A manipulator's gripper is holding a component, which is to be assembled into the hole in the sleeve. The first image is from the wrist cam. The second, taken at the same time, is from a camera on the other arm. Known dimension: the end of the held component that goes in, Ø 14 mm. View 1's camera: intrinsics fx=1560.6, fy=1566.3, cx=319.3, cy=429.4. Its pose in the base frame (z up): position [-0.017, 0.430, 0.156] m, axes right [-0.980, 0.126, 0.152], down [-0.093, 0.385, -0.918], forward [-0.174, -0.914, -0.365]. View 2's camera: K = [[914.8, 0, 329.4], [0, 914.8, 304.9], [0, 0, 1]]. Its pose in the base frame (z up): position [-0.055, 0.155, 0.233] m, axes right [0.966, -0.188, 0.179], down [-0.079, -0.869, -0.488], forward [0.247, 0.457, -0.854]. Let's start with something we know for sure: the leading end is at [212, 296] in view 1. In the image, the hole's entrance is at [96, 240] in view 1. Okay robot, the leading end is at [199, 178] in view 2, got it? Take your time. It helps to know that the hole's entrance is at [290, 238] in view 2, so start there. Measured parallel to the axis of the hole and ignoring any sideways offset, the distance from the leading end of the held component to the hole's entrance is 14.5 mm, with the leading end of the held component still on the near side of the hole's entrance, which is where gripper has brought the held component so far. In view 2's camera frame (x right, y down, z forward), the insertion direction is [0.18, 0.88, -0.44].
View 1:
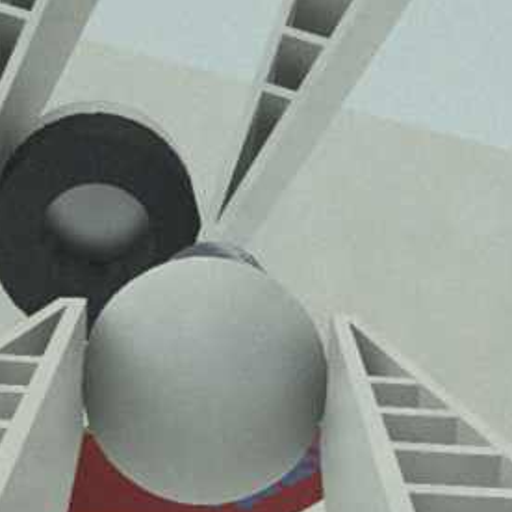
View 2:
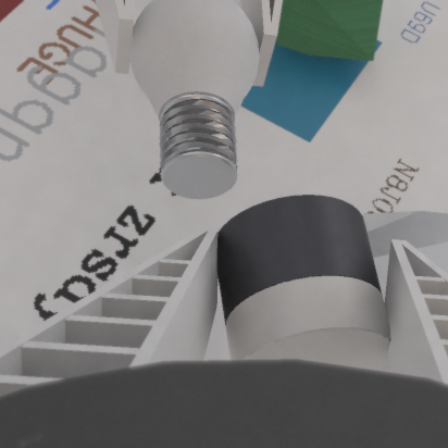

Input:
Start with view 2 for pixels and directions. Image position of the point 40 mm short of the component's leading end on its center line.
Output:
[193, 15]
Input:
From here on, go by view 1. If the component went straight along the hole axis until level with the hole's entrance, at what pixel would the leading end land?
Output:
[205, 263]
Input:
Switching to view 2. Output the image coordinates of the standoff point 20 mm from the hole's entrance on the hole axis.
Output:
[271, 146]
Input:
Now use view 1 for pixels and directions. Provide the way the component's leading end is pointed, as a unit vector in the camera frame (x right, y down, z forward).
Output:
[-0.04, -0.37, 0.93]
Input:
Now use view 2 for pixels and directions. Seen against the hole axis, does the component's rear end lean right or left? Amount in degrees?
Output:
Right, 5 degrees
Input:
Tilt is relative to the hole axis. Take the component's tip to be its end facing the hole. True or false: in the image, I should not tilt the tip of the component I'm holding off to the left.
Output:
True
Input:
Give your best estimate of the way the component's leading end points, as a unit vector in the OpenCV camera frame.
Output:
[0.10, 0.88, -0.47]
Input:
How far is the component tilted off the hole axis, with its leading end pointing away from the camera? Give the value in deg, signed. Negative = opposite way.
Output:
-2
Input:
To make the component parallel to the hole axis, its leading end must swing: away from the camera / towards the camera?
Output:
Away
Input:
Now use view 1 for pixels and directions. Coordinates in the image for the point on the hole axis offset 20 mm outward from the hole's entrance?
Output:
[96, 286]
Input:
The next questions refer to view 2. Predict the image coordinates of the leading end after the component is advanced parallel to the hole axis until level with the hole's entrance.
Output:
[209, 247]
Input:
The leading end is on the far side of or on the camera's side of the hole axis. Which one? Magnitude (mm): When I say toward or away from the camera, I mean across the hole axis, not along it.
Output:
Camera's side, 1.4 mm
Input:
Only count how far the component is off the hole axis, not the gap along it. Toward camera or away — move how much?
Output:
1.4 mm away from the camera.
